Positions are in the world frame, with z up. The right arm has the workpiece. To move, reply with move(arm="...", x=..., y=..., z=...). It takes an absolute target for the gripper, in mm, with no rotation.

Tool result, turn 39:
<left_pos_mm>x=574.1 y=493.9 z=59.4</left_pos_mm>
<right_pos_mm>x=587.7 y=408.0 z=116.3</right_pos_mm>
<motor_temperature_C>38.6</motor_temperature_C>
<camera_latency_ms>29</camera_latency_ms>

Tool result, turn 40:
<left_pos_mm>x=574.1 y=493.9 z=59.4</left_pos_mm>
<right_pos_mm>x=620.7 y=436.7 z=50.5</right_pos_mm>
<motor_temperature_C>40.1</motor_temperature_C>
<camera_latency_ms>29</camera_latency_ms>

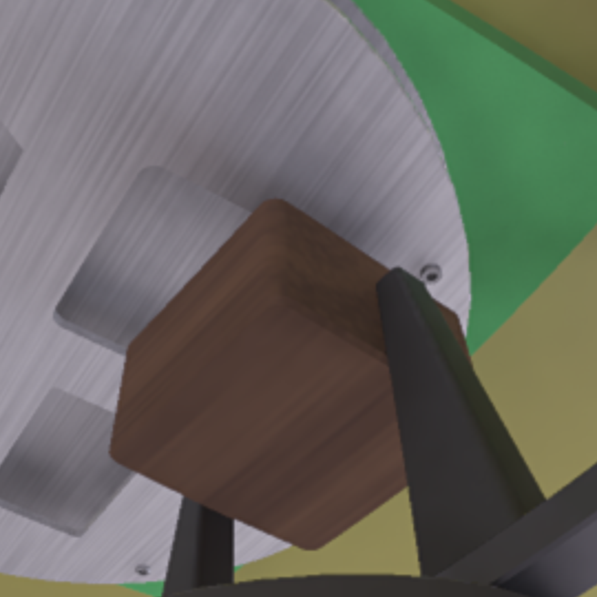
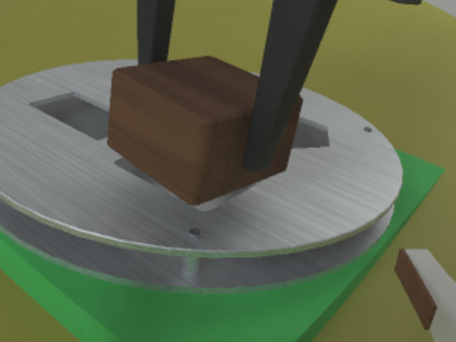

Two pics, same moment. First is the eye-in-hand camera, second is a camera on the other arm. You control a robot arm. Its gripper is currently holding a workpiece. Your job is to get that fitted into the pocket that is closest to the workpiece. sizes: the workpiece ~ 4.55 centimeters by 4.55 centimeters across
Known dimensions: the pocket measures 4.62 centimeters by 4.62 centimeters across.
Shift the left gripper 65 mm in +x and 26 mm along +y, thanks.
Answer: move(arm="left", x=639.1, y=519.9, z=59.4)
